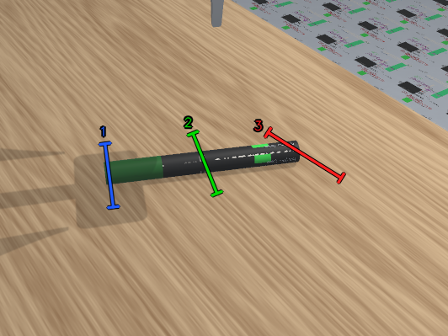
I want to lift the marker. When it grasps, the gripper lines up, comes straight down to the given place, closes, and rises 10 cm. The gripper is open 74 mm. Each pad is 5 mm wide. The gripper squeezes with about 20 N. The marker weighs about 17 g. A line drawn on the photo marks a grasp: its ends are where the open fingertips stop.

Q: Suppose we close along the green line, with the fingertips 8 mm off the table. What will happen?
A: It's held firmly, and lifts cleanly.
